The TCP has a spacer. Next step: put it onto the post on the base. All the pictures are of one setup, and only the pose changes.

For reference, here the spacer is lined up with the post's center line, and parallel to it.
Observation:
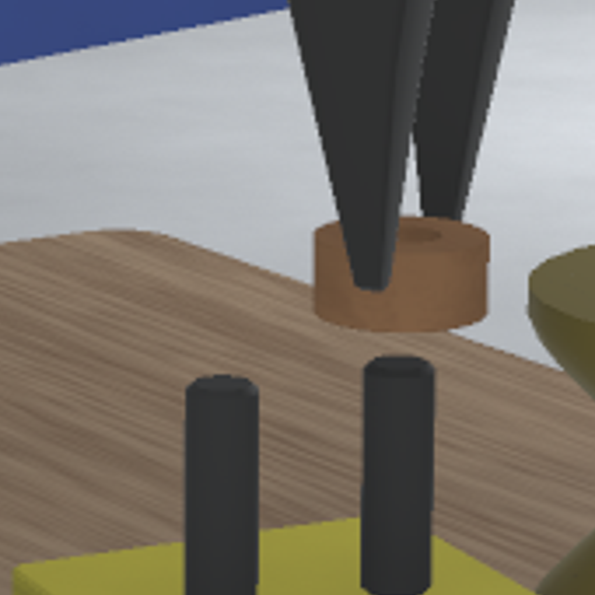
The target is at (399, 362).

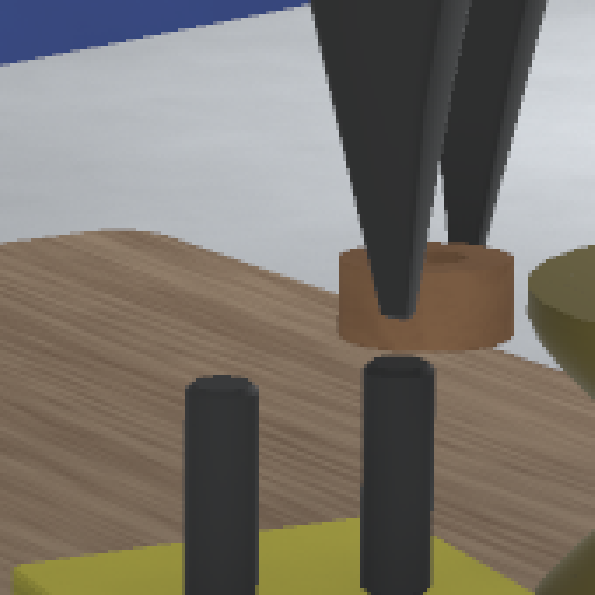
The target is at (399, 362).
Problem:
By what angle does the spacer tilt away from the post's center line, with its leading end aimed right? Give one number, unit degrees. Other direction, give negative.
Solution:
0.6

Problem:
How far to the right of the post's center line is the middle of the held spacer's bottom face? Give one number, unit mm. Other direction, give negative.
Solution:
4.5

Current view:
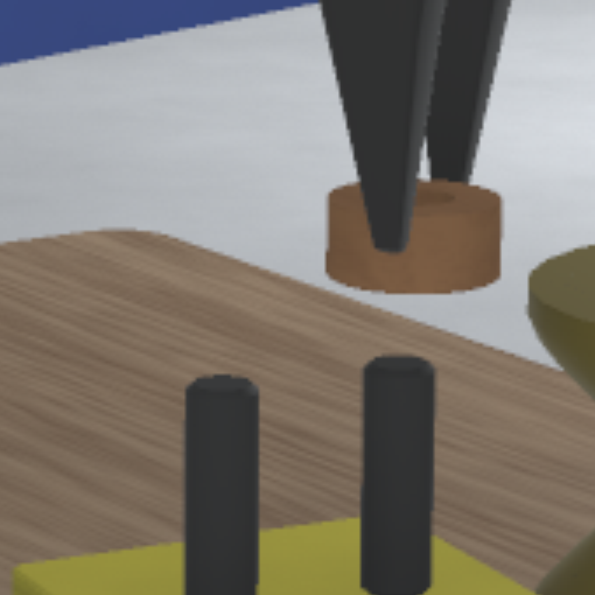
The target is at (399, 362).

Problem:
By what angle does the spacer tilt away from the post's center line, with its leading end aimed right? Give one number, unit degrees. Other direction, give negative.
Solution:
0.0

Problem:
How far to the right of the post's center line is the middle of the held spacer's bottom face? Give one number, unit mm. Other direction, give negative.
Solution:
2.1

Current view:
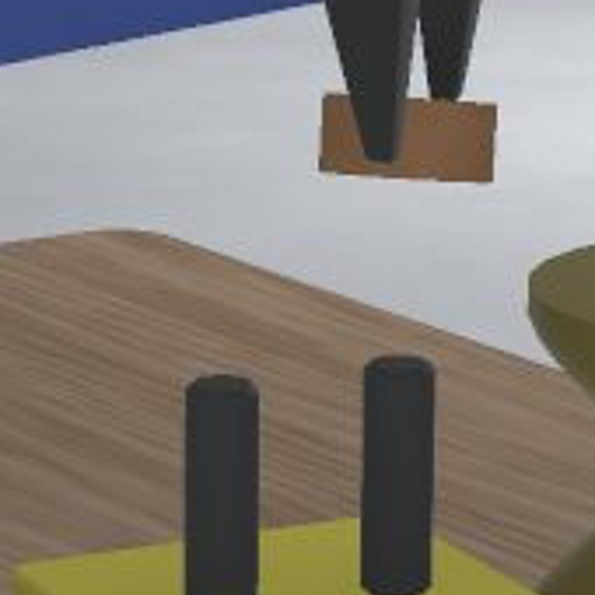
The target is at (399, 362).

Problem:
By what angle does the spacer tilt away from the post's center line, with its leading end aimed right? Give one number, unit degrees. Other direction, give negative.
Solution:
-2.6

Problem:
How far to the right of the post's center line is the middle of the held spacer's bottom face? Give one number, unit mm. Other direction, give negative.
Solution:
0.5

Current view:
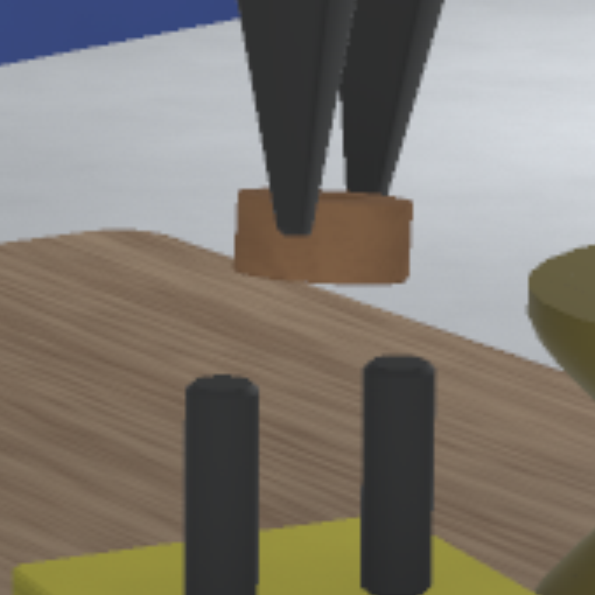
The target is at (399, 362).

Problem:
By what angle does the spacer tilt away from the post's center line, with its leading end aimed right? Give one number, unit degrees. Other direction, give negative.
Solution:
-2.7

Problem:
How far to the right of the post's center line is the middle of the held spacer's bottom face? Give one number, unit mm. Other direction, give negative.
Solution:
-13.7

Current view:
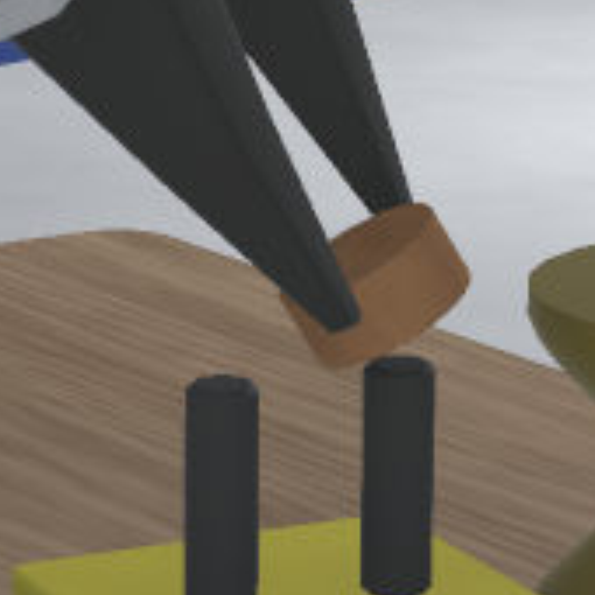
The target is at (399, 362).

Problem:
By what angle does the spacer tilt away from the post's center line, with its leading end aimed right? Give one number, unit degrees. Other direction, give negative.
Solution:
30.6

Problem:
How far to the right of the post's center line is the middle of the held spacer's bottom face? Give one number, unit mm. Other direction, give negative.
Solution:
-0.8

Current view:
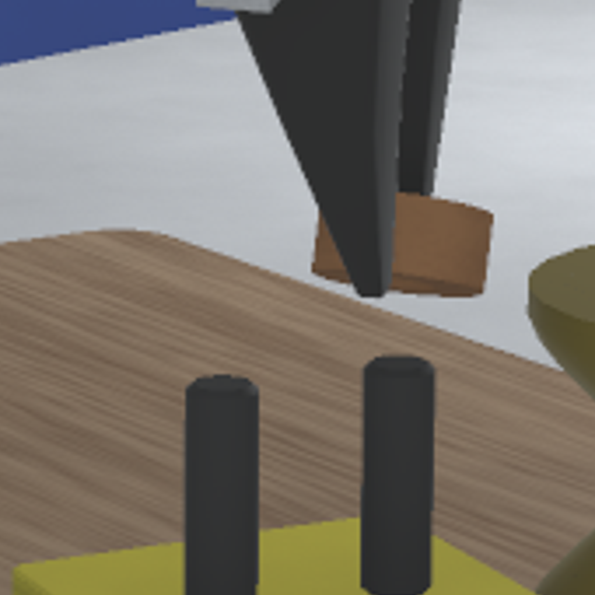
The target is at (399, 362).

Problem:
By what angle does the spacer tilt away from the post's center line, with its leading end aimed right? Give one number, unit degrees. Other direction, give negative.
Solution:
-6.2

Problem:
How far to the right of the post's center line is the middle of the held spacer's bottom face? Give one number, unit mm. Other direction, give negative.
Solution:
-0.5

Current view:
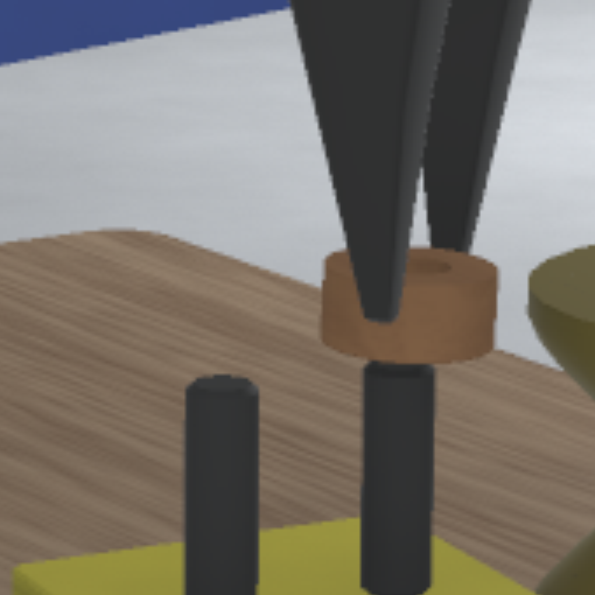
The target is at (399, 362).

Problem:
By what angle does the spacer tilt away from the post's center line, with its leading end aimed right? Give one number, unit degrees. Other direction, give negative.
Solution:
-2.1

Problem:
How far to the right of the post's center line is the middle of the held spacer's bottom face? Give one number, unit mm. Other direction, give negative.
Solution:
1.3
